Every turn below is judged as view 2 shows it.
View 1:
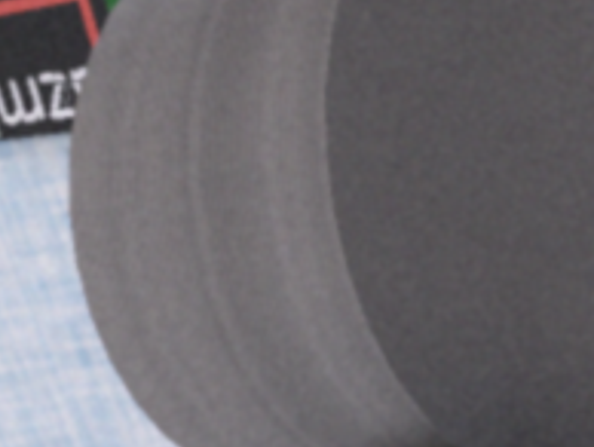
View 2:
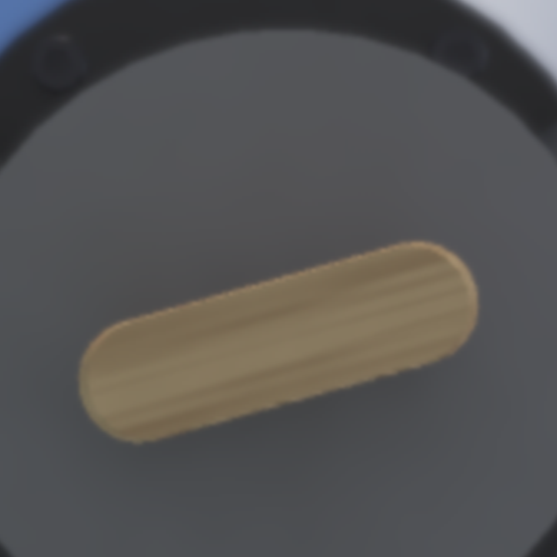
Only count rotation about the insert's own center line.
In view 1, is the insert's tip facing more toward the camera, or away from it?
away

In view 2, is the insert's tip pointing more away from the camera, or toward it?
toward

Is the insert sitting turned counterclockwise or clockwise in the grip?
counterclockwise
